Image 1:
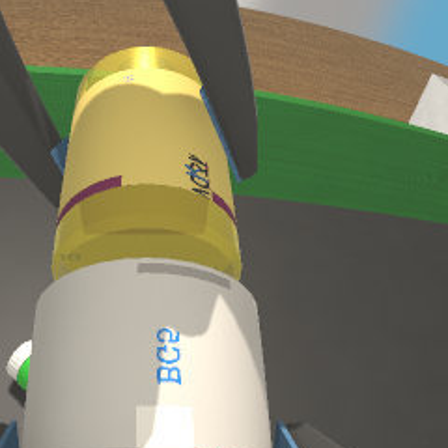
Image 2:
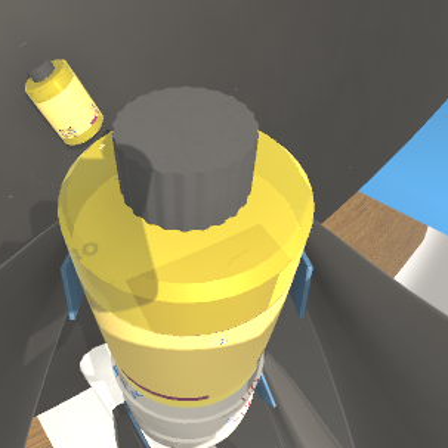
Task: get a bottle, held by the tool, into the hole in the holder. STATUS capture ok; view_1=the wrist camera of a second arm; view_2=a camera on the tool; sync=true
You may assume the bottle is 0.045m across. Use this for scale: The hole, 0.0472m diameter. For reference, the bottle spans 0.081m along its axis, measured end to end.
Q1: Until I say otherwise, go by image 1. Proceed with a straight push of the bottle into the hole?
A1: Yes. It's lined up and straight, so slide it straight in.
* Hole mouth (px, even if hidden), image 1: [146, 322]
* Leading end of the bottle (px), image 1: [146, 283]
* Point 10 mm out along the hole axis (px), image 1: [146, 284]
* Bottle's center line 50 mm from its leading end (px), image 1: [146, 140]
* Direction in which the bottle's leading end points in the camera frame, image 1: [0.00, 0.86, -0.51]
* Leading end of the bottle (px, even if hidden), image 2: [187, 340]
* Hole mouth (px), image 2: [187, 352]
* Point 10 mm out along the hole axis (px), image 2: [187, 340]
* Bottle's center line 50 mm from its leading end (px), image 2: [186, 247]
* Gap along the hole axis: 10.4 mm
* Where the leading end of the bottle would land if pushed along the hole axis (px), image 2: [187, 352]
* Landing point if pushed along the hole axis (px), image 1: [146, 322]
